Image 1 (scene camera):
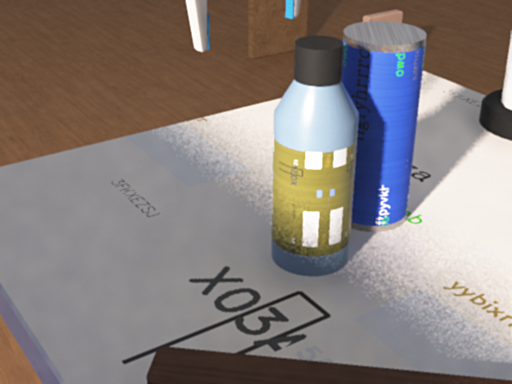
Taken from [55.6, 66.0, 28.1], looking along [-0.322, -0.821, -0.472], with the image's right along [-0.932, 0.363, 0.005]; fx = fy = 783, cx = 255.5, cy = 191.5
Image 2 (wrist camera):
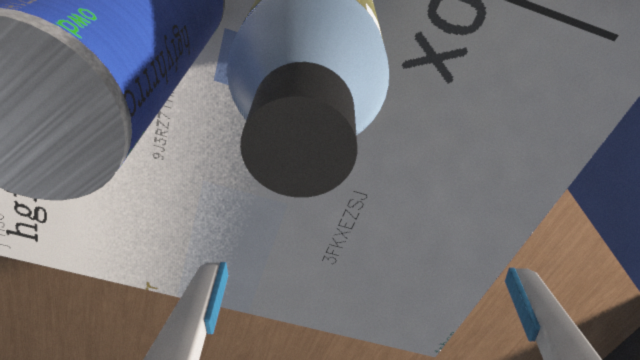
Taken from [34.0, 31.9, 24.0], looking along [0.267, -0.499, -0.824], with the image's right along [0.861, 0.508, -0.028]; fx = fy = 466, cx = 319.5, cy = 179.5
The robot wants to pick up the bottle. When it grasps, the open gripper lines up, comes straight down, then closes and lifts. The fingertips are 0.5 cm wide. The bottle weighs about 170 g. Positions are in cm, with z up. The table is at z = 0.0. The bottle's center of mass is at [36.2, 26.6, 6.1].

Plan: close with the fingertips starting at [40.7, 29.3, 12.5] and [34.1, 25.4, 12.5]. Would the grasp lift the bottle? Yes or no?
Yes
